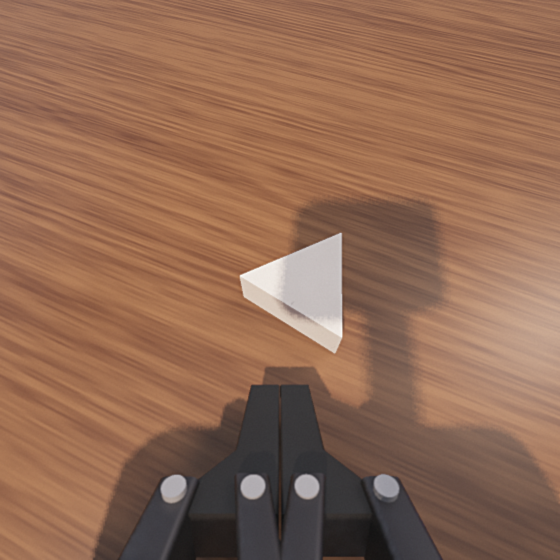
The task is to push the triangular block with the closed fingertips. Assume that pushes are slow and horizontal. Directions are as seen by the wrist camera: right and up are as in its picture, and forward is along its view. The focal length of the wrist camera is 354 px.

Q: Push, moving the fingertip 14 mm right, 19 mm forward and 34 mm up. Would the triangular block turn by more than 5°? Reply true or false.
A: true

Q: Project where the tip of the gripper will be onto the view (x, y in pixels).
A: (322, 283)

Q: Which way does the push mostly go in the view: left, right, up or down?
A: up

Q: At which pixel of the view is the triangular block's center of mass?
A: (306, 290)

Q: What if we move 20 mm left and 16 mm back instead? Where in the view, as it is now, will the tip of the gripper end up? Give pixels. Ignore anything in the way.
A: (195, 426)

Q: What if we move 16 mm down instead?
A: (279, 461)

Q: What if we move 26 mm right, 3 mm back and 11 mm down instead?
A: (373, 445)
